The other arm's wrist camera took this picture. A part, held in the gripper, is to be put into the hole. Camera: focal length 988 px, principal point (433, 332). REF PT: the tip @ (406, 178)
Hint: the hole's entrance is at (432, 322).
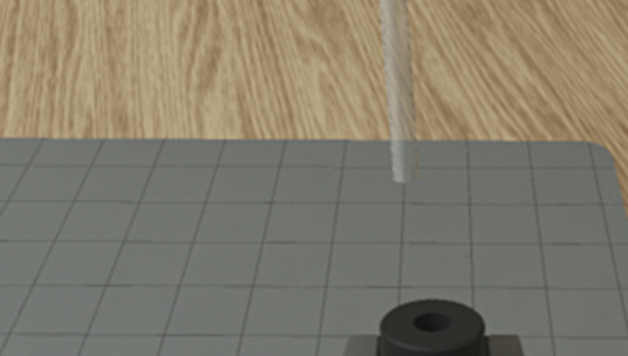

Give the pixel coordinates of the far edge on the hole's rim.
(431, 312)
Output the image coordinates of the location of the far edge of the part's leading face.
(406, 174)
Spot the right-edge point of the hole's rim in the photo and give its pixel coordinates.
(451, 321)
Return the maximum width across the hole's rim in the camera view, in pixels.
39 px
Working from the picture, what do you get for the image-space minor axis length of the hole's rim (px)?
19 px
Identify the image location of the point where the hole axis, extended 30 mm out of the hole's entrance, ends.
(430, 103)
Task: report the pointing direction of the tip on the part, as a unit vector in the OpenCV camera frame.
[0.06, 0.90, 0.44]
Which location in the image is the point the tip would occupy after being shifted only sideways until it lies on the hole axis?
(431, 270)
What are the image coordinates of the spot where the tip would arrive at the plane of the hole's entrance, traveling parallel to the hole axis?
(407, 222)
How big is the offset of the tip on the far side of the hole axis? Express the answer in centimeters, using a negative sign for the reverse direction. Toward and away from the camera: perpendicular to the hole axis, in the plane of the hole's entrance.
3.38
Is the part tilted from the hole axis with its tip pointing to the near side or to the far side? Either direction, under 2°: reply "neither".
near side
